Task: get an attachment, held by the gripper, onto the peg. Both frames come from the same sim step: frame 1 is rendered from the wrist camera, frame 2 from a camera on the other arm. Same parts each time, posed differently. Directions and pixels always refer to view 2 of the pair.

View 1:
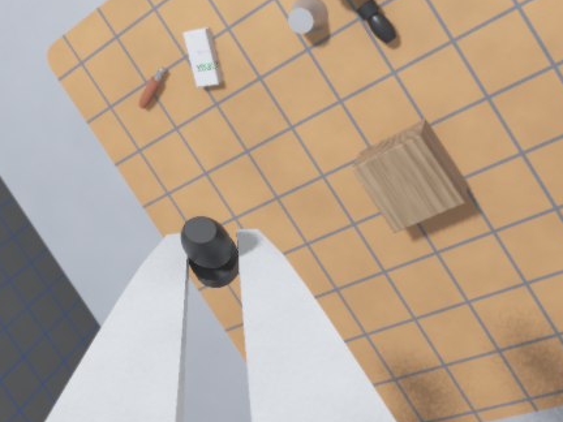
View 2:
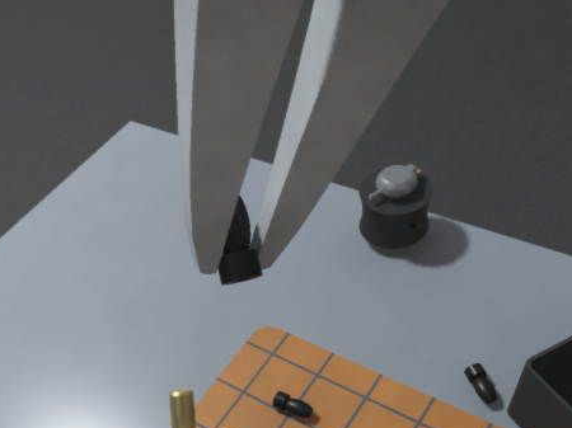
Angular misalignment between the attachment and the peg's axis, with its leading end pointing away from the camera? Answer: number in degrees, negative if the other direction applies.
-6

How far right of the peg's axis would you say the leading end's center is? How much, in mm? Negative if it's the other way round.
20

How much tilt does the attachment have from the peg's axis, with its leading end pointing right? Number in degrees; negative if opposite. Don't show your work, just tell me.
9
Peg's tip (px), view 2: (180, 390)

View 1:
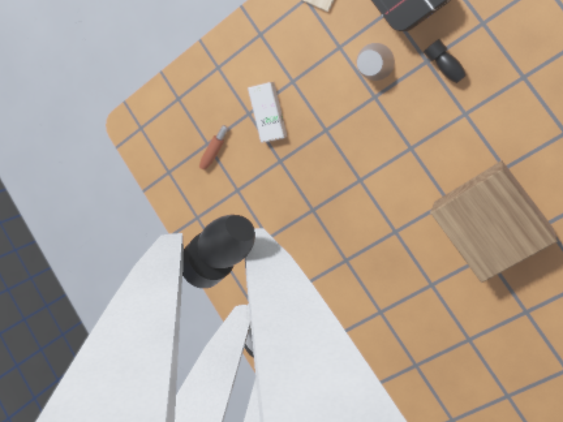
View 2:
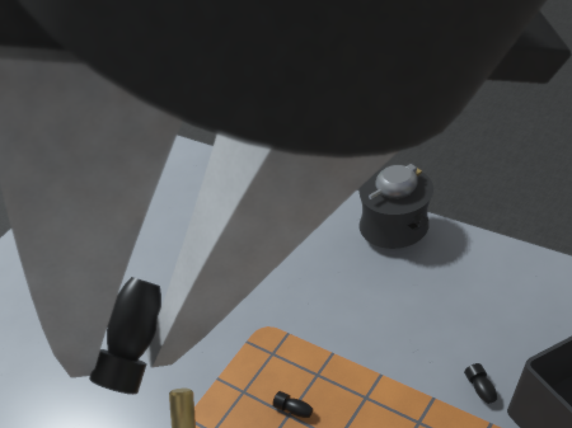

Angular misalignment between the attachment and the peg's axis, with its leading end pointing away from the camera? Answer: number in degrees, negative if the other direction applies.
-3

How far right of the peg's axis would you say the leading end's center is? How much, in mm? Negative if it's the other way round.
-18

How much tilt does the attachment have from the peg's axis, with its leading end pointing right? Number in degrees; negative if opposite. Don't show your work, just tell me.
-22
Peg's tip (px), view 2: (180, 390)

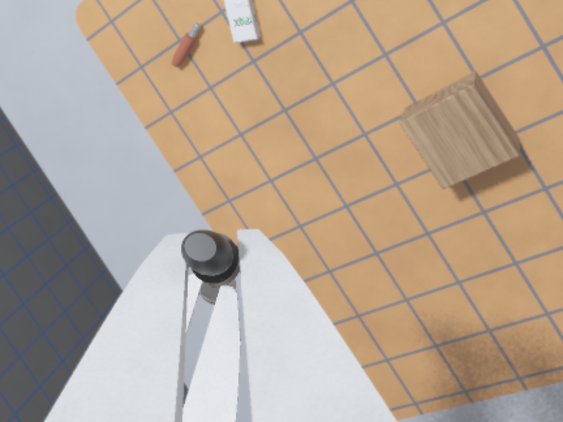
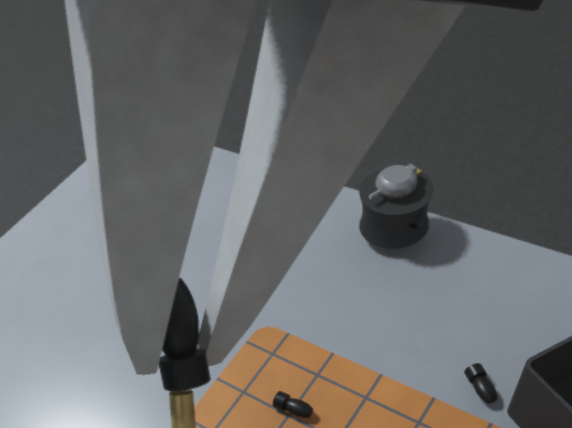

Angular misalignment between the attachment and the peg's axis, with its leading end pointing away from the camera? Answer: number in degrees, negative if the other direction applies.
2

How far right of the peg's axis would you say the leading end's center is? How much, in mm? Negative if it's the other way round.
2

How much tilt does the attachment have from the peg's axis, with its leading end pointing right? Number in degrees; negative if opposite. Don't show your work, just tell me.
7
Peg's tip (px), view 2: (180, 390)

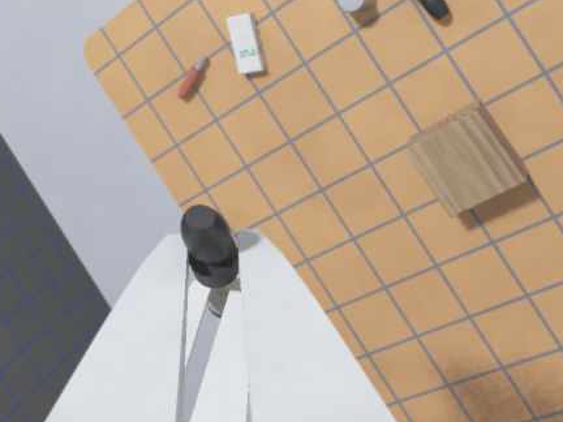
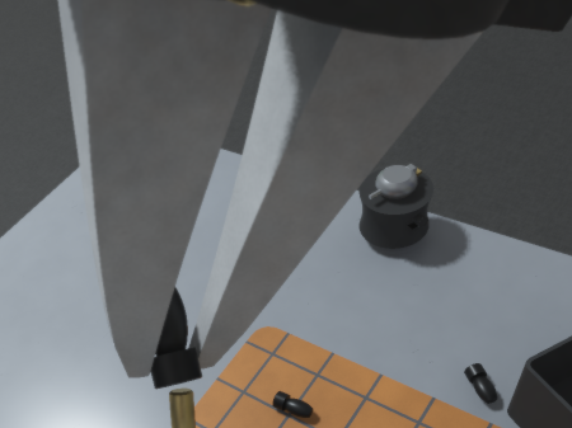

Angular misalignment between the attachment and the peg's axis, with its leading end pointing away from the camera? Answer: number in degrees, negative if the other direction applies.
-10

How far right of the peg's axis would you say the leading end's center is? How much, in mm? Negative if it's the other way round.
0

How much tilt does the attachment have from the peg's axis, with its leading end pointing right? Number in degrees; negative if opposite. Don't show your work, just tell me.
10
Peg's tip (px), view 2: (180, 390)

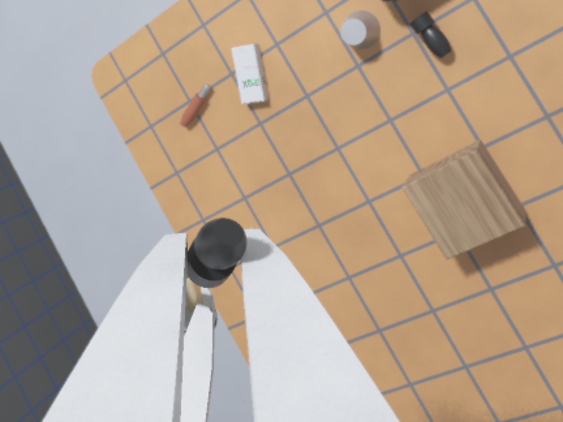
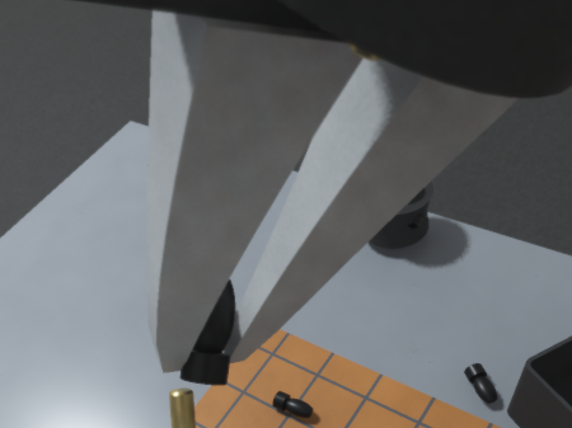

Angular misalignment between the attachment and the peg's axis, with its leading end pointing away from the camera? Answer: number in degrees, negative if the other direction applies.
-4

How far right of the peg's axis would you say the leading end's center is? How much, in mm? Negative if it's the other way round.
6

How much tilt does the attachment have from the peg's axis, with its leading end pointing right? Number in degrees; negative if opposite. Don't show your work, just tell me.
-11
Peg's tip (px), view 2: (180, 390)
